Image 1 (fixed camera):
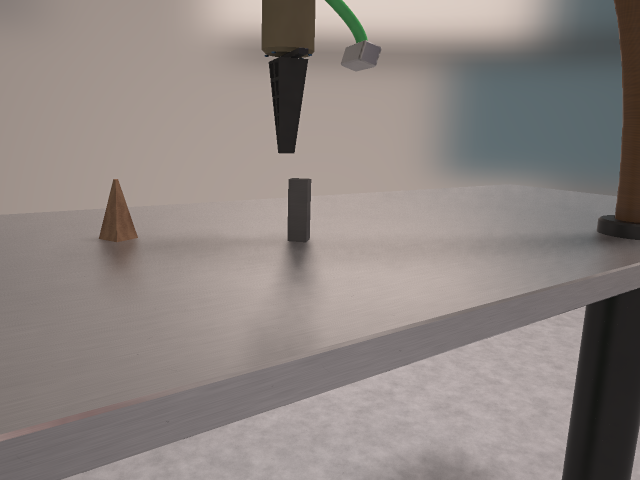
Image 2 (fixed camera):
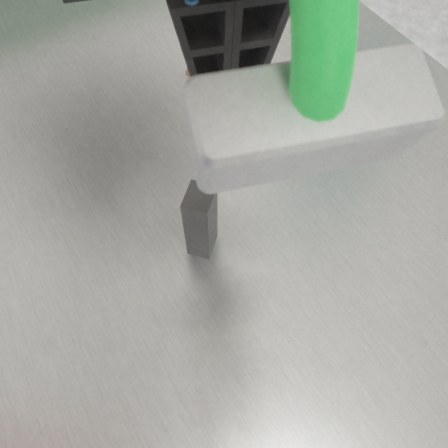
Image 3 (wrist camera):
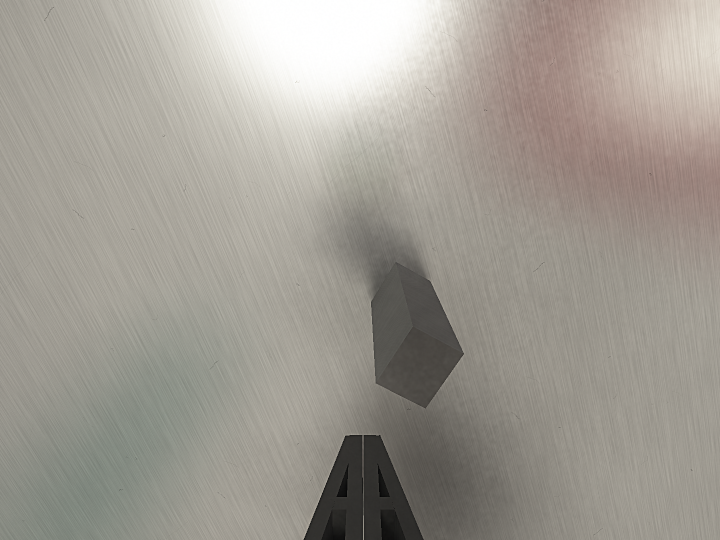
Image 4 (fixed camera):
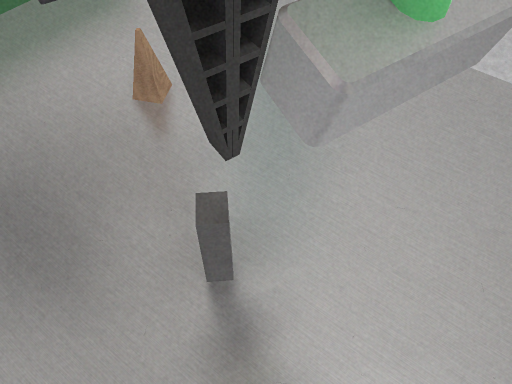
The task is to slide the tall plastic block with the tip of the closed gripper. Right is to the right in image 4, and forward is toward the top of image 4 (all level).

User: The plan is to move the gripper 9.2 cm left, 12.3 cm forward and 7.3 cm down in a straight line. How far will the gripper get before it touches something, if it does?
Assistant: All the way
